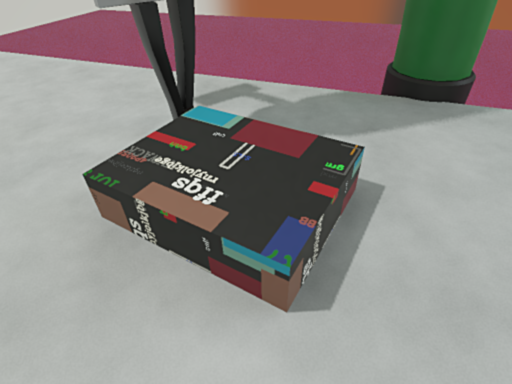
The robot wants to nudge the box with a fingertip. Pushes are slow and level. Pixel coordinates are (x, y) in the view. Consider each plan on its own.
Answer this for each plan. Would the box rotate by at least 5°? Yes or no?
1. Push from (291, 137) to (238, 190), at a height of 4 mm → No
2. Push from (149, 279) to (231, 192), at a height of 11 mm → No
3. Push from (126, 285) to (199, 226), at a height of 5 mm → No
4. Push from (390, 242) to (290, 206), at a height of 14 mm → No
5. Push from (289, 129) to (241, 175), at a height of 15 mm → No
